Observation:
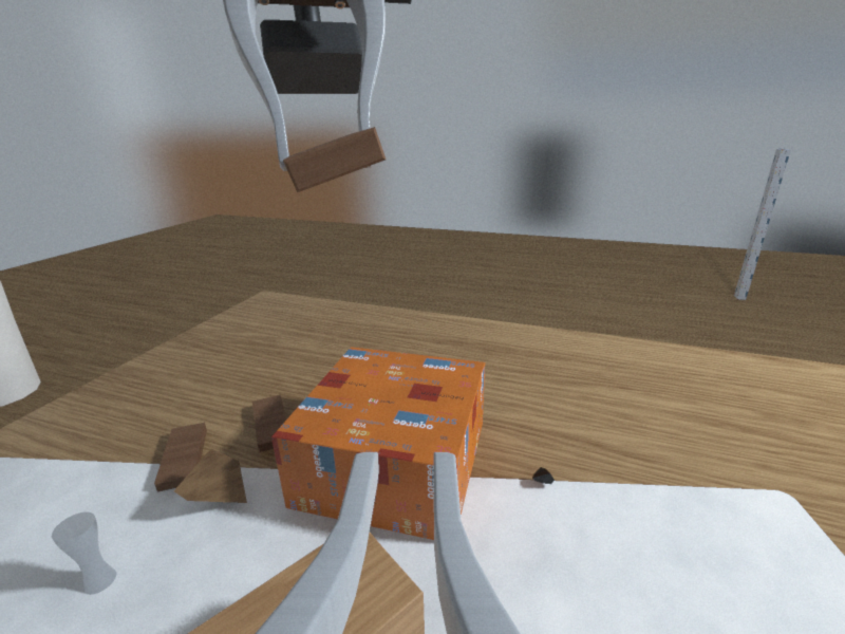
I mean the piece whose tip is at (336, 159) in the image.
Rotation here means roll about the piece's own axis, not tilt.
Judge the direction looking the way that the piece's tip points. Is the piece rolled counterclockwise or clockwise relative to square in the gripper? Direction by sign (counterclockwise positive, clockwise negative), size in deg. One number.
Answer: -17

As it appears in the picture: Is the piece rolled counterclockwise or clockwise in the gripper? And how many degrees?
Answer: 17° counterclockwise
